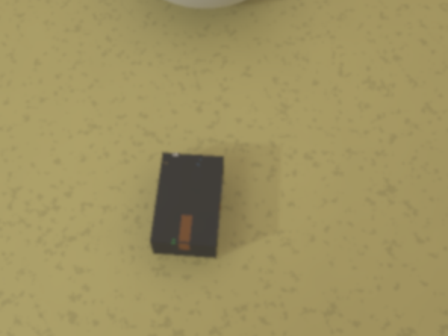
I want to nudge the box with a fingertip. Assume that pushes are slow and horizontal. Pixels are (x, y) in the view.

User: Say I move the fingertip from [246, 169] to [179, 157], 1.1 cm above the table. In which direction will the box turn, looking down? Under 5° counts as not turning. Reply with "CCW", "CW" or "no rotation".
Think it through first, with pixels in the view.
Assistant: In the view, it goes mostly left.
The center of mass is at [188, 204].
The push's line passes above the center of mass.
Pushing left, above the center of mass, turns it counterclockwise.
Answer: CCW
